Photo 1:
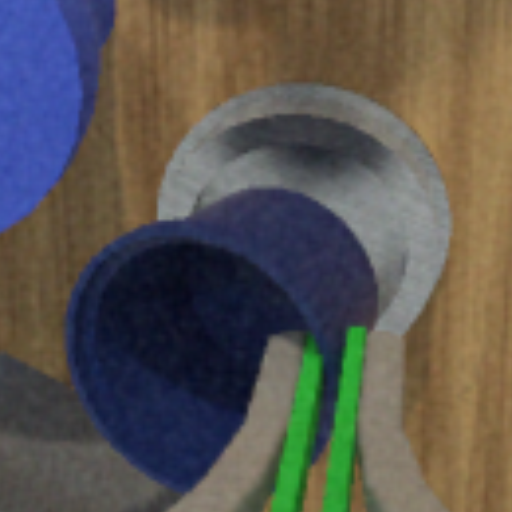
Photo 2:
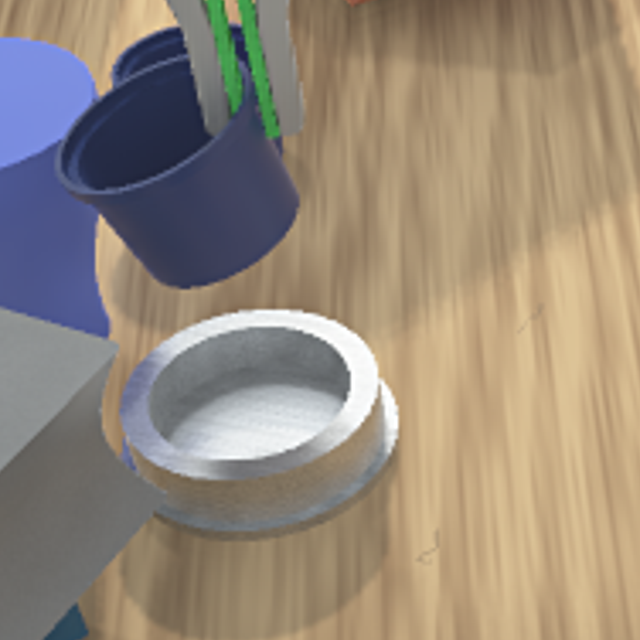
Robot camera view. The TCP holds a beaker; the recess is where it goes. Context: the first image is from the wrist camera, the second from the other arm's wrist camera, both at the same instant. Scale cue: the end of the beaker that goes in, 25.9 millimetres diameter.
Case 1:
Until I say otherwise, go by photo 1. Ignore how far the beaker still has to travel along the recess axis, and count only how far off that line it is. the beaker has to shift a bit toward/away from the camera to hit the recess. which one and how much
away, 6.7 mm
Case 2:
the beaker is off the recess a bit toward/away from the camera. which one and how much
toward, 6.7 mm
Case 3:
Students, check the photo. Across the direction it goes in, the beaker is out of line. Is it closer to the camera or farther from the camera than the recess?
Closer
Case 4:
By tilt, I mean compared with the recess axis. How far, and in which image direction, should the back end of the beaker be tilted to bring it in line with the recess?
16° to the right
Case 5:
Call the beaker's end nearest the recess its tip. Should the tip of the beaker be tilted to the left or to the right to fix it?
The tip should be tilted to the left.
